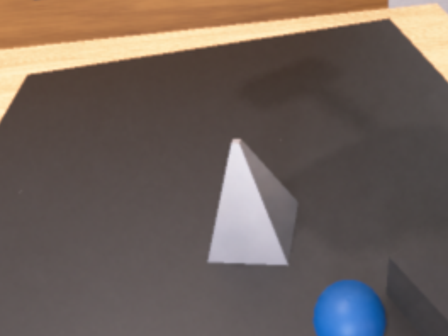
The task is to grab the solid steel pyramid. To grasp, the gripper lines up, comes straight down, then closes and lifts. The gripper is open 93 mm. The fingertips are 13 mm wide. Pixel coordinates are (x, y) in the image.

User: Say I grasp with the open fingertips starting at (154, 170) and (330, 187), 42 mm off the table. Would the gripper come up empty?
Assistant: No.
